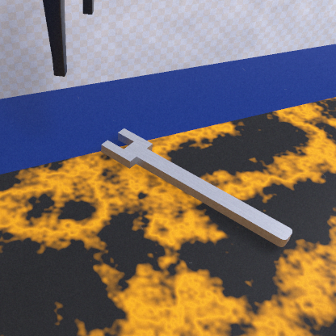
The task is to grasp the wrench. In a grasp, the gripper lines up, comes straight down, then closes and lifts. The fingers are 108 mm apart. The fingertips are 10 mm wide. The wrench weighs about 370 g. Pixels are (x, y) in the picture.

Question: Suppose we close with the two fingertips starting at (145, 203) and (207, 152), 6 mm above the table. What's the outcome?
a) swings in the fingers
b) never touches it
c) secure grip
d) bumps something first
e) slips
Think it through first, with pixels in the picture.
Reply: Way in: clear.
The fingers overlap it by 4 mm from their tips.
Width at the pads: 17 mm
Once gripped, the pads press on it head-on.
Weight: about 370 g
Center of mass: (183, 180), 7 mm horizontally from the middle of where it's gripped
The pads can hold that.
Answer: c
